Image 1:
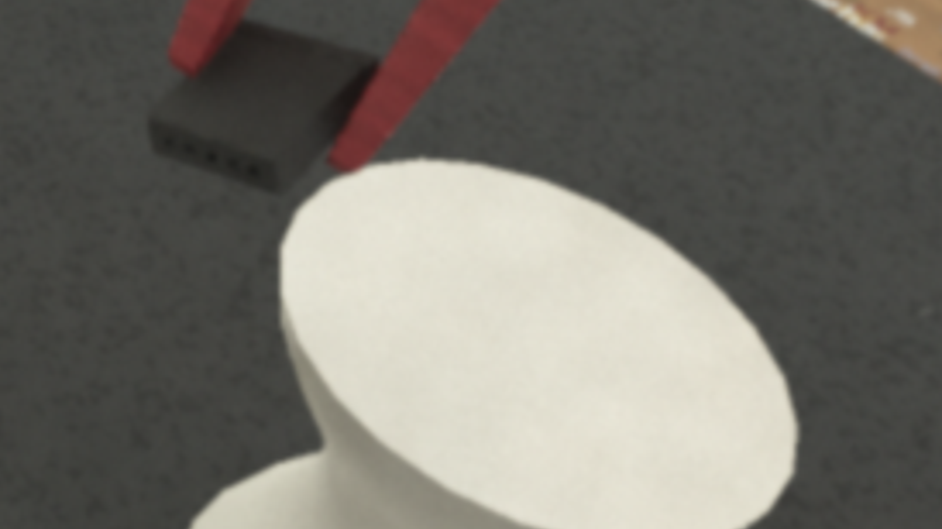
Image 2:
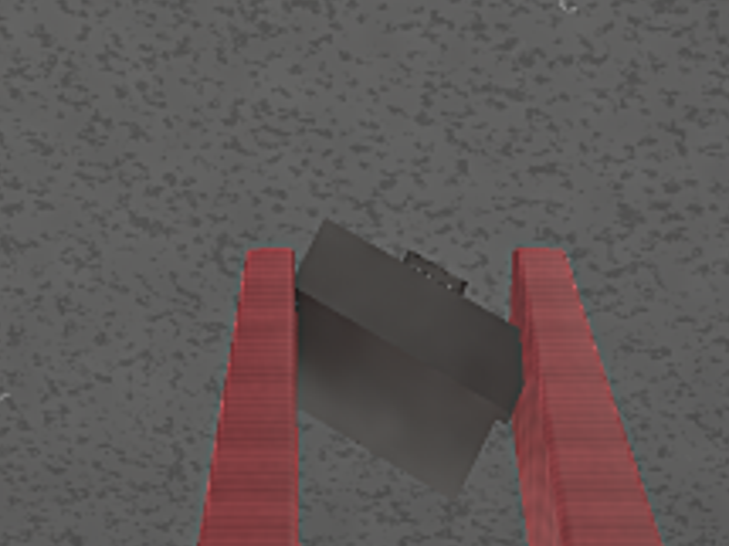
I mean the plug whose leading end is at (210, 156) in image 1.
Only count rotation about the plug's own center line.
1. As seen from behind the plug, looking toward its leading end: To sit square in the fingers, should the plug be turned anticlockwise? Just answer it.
yes
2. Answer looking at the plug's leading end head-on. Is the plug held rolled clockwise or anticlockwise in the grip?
anticlockwise
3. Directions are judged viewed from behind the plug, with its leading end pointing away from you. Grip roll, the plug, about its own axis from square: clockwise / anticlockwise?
clockwise
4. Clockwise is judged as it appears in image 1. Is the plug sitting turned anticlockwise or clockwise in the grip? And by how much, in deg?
28° anticlockwise
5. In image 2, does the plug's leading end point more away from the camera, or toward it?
away
